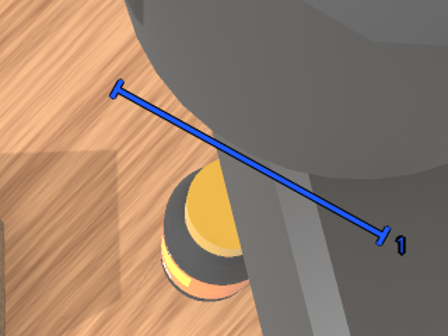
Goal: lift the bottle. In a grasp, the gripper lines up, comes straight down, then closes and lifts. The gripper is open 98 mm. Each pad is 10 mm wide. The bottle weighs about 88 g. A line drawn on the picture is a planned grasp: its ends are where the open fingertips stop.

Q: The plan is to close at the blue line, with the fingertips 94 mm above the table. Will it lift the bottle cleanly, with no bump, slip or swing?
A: No
